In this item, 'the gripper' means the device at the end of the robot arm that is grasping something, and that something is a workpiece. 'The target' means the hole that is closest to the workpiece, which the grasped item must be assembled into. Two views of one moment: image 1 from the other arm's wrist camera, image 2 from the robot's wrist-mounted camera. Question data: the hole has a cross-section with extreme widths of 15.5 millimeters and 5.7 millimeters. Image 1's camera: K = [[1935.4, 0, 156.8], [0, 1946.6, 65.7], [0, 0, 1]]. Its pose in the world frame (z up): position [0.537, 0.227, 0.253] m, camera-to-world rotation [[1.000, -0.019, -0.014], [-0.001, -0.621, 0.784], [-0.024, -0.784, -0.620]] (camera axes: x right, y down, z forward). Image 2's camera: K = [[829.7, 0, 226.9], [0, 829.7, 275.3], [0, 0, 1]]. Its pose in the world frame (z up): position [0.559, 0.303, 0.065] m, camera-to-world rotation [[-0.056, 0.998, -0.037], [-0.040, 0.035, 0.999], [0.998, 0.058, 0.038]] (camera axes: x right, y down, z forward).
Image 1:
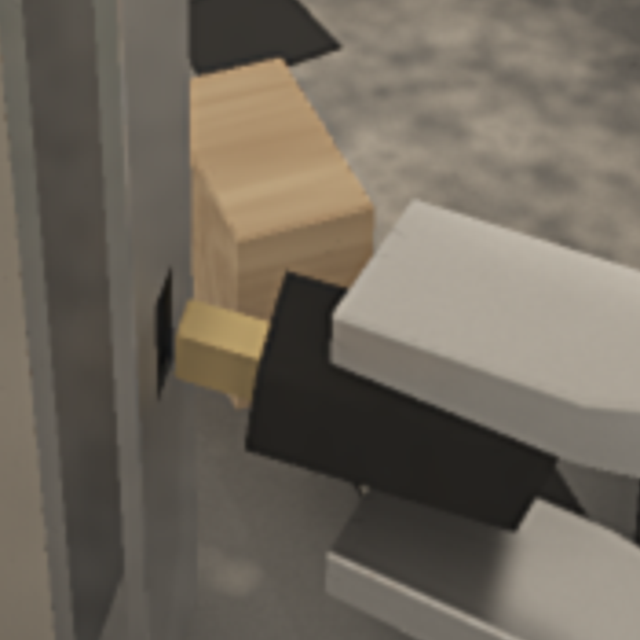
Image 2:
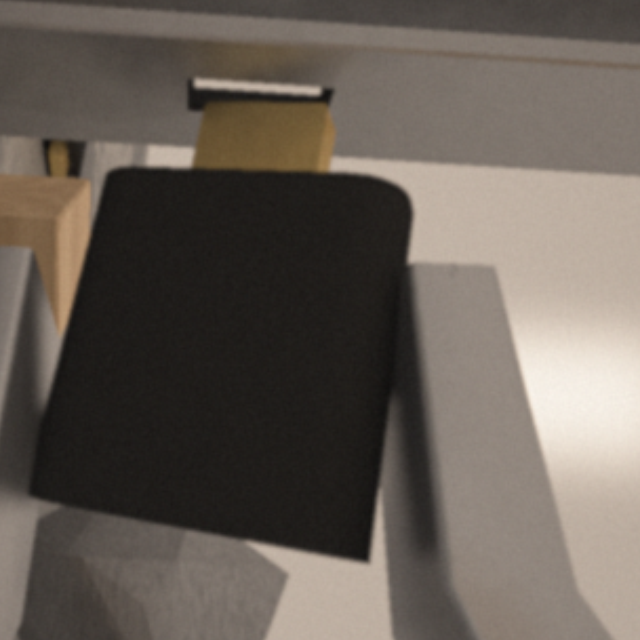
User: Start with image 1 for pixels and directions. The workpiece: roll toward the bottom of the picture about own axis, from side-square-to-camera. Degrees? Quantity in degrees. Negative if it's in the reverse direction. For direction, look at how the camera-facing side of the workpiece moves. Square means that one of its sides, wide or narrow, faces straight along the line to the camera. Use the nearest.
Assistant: -21.1

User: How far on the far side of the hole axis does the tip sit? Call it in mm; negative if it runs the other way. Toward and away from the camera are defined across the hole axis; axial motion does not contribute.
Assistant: -2

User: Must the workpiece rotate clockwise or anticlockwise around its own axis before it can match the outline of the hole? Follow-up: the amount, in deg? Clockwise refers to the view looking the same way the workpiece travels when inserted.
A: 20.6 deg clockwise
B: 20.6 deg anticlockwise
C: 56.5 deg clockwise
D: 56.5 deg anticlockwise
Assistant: A

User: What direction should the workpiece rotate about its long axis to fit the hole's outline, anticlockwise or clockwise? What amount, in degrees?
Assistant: 20.6 deg clockwise

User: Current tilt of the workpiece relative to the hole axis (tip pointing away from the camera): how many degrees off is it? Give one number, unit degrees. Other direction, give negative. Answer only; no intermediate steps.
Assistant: -6.3

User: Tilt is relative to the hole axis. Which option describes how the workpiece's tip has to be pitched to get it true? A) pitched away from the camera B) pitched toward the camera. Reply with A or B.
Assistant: A

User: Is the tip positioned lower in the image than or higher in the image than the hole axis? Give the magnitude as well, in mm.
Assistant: 0 mm

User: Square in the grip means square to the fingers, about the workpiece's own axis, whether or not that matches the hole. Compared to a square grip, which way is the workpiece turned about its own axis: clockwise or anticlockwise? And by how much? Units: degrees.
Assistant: 18.6 deg anticlockwise

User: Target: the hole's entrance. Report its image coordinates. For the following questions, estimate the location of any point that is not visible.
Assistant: [164, 333]

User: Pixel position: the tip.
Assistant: [180, 338]

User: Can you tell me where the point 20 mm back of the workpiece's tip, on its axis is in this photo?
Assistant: [333, 384]

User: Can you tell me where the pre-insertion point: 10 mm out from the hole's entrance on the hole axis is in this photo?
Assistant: [240, 348]

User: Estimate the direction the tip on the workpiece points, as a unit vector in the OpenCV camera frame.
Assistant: [-0.95, -0.26, 0.14]

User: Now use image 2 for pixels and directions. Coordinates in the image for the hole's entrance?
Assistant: [258, 99]

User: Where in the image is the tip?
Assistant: [271, 113]

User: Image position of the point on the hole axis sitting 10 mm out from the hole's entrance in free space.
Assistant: [256, 176]

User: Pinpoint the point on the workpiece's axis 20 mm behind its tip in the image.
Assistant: [240, 272]

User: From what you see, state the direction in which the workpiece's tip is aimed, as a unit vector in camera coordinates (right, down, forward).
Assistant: [0.19, -0.93, 0.31]

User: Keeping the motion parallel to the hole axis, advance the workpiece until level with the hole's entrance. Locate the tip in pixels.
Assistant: [271, 93]

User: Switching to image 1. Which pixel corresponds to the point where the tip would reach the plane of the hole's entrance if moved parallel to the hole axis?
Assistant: [160, 334]

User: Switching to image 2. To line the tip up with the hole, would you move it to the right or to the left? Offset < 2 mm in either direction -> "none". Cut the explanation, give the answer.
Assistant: none

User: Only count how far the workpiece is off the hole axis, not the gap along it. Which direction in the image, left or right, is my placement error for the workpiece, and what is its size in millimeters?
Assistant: Right, 2 mm

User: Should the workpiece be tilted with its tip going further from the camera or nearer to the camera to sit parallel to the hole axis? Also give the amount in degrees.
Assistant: 0.4 deg nearer
